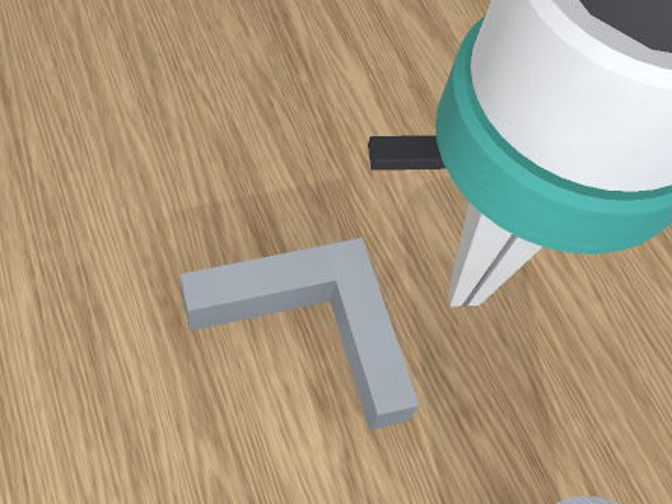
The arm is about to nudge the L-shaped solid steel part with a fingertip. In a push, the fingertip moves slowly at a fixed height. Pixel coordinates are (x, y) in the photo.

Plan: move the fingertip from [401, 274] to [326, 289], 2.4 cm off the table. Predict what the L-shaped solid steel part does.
It slides, and turns counterclockwise by about 10° (seen from above).
